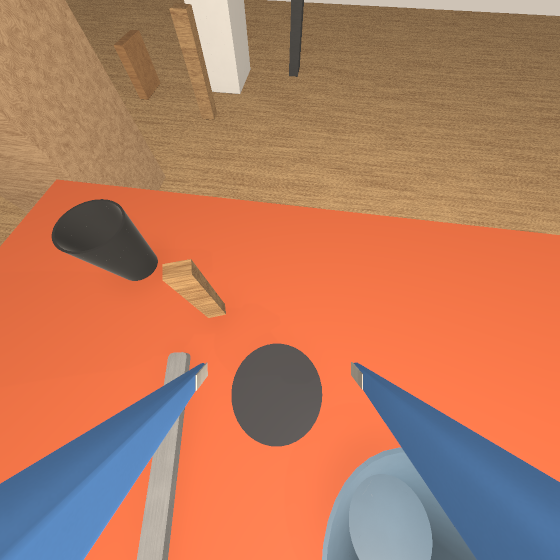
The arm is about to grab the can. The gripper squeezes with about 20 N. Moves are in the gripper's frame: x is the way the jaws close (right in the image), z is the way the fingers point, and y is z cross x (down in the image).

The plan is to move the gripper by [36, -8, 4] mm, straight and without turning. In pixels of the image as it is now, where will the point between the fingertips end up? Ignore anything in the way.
[332, 354]

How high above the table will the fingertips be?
143 mm

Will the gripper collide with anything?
No

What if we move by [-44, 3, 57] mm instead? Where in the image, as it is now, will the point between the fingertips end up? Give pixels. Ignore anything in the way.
[232, 345]

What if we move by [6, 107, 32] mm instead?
[286, 481]

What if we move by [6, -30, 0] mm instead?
[288, 323]

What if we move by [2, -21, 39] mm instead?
[281, 324]

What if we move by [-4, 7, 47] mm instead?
[275, 354]

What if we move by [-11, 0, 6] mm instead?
[263, 365]

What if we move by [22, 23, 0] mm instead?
[312, 403]

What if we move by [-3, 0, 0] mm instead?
[274, 368]
